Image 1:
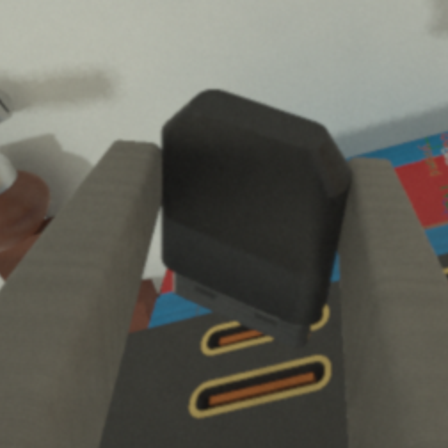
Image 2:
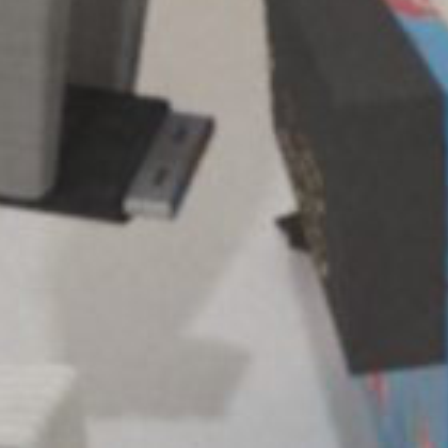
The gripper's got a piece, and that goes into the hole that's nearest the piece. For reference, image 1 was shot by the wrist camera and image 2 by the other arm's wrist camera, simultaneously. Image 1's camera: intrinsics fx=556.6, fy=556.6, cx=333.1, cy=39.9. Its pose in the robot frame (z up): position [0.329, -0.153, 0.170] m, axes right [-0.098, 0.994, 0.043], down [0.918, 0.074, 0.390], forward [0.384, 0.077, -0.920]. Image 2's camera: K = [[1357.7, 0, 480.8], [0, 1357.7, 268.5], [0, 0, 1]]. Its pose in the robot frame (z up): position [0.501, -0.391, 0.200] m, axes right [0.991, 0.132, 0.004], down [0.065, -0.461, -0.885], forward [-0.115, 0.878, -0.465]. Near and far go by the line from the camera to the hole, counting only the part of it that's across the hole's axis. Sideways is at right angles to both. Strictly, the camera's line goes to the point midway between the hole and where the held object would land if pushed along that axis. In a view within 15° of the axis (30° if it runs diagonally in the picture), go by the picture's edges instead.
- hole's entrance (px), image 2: [310, 171]
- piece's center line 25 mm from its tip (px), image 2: [71, 149]
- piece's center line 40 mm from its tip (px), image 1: [257, 133]
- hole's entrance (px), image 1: [260, 385]
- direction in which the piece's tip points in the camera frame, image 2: [0.98, 0.15, -0.11]
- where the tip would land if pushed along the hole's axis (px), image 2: [307, 157]
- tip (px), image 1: [239, 311]
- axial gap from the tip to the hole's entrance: 21.9 mm
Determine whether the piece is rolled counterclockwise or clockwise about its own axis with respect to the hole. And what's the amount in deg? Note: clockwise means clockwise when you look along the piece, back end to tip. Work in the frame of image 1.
clockwise, 23 degrees
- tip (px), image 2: [194, 167]
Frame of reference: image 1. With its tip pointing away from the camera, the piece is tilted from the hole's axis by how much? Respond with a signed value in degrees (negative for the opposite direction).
16
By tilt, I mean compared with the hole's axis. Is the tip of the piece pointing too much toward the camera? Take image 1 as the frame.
No
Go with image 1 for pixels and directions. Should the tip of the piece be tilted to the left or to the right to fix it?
The tip should be tilted to the right.
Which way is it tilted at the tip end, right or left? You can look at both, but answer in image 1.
left
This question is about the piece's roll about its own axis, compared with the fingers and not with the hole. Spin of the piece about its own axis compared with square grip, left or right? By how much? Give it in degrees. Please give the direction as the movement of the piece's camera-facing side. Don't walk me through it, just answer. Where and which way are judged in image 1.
left, 24 degrees
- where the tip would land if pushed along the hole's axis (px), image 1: [278, 388]
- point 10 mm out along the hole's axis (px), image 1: [242, 352]
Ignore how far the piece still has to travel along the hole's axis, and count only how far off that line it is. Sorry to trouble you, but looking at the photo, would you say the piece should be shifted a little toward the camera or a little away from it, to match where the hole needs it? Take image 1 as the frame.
away
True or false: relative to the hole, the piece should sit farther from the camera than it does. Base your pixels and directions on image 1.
True
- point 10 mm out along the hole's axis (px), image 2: [258, 176]
